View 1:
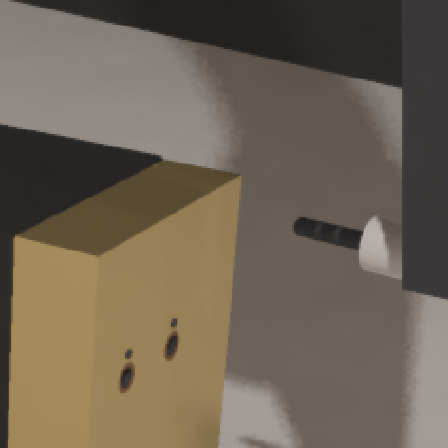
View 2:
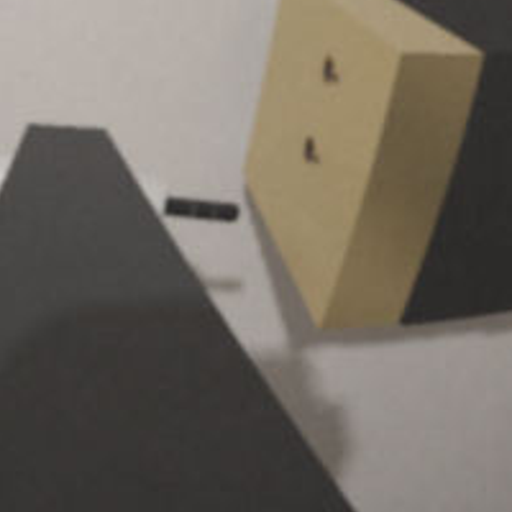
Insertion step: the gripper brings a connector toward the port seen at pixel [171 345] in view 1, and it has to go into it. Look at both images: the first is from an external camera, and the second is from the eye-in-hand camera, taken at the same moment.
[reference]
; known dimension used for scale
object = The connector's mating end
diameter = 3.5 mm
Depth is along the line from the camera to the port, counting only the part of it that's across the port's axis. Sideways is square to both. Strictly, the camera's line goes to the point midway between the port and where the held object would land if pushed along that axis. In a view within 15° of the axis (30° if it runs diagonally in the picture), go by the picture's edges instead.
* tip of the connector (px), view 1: (296, 225)
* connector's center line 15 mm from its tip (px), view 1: (376, 244)
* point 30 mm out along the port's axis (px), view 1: (319, 386)
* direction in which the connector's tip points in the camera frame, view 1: [-0.74, -0.21, 0.64]
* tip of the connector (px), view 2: (237, 213)
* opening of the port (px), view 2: (309, 149)
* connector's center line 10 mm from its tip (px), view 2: (180, 207)
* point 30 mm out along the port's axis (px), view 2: (171, 142)
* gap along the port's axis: 23.4 mm
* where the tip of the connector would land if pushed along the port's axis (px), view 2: (364, 213)
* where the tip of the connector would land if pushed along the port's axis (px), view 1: (177, 200)

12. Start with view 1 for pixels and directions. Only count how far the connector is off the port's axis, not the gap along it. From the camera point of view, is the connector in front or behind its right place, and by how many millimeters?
In front, 14.1 mm

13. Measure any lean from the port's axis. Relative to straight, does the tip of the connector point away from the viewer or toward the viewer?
away

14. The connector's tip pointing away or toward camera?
away

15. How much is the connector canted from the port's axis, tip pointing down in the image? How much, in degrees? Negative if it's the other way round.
-1

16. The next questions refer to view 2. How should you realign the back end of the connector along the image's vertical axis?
Tilt it down

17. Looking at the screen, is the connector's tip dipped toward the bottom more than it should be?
Yes
